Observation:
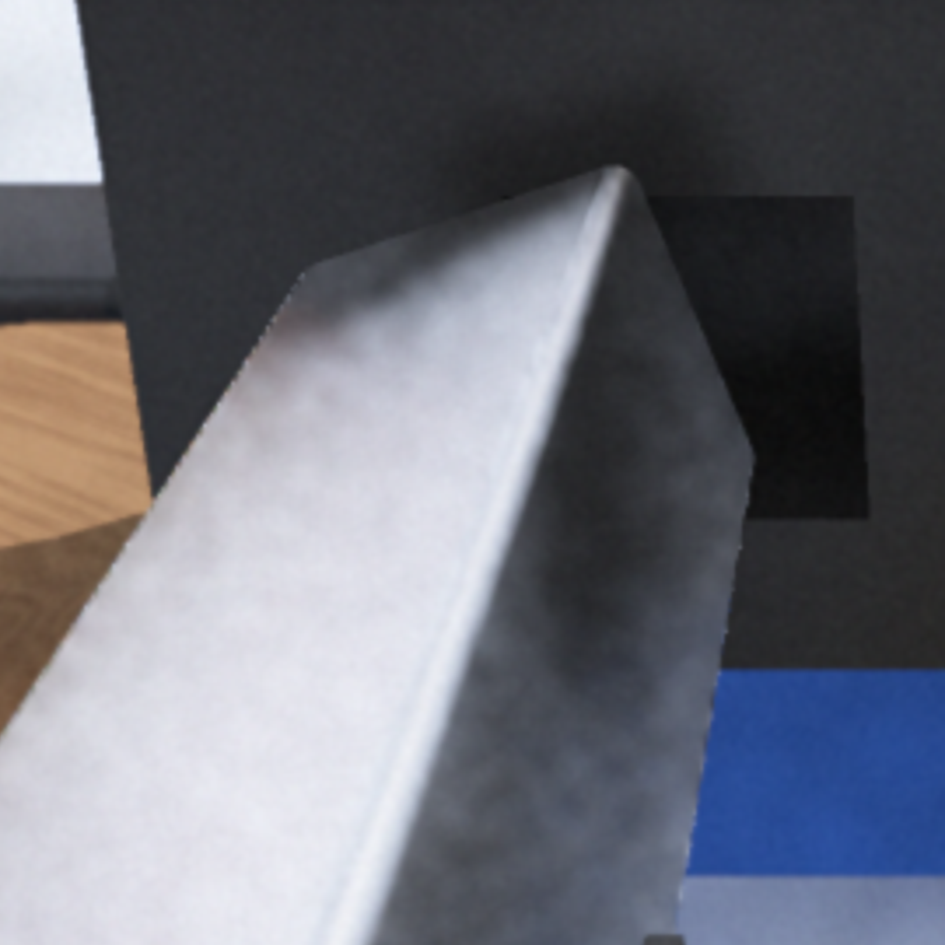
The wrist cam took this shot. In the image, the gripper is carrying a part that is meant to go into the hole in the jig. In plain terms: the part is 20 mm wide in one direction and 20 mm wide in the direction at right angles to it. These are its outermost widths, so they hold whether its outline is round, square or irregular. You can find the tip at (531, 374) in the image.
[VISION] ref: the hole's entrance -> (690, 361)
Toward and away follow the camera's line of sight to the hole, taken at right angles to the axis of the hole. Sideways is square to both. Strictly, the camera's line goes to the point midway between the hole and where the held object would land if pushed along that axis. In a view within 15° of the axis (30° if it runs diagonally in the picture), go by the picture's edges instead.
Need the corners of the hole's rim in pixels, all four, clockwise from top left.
(502, 196), (853, 196), (870, 519), (534, 519)
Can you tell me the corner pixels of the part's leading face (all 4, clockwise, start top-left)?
(289, 272), (628, 158), (761, 472), (438, 579)
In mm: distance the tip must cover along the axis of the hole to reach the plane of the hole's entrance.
11.4 mm
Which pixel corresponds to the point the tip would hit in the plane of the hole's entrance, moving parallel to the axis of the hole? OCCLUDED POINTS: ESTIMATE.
(574, 310)
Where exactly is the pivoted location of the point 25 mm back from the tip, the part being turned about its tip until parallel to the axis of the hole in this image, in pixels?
(411, 551)
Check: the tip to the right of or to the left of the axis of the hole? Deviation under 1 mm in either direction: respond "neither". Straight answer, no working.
left
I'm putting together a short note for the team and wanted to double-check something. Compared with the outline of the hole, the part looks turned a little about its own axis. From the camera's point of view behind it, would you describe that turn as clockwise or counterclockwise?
Counterclockwise
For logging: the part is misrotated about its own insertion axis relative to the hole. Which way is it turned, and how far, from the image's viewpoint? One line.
counterclockwise 17.7 degrees
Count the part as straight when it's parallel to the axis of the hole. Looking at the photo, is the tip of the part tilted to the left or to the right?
To the left.
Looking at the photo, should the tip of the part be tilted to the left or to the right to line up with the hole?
To the right.
